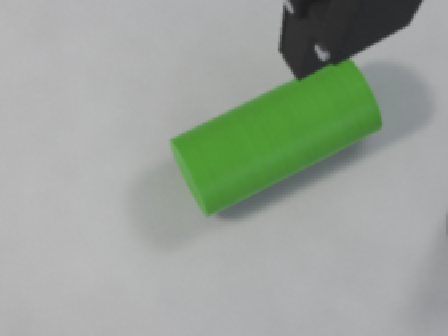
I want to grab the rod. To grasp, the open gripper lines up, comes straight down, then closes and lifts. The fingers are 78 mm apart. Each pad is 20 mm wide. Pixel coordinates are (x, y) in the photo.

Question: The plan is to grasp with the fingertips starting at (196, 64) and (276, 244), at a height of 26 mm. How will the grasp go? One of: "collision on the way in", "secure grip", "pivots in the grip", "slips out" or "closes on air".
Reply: slips out
